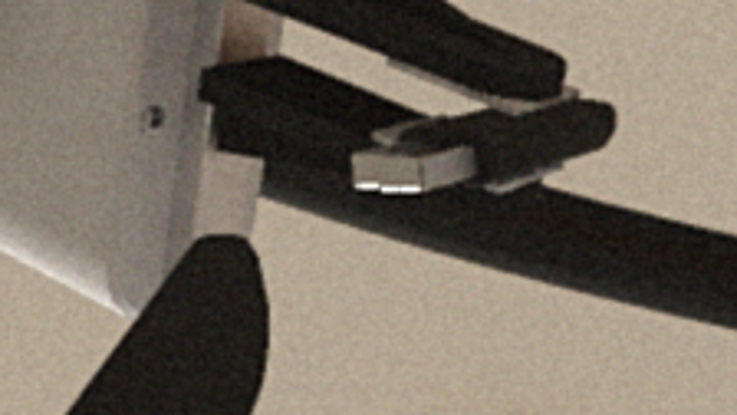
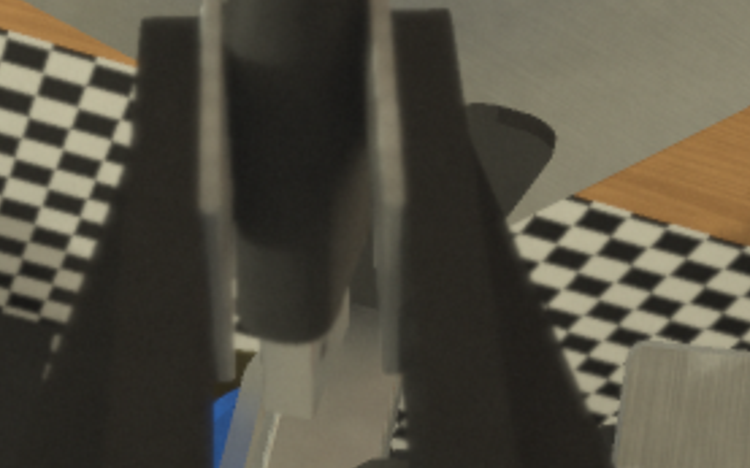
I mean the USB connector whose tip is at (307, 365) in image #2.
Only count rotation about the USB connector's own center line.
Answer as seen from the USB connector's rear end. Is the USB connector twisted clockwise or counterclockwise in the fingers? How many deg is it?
clockwise, 18 degrees
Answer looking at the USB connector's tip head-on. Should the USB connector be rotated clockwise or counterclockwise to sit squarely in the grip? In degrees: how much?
clockwise, 18 degrees
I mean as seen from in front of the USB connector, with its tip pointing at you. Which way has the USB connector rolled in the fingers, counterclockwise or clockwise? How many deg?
counterclockwise, 18 degrees
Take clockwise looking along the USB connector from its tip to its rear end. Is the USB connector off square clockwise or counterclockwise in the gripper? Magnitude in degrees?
counterclockwise, 18 degrees
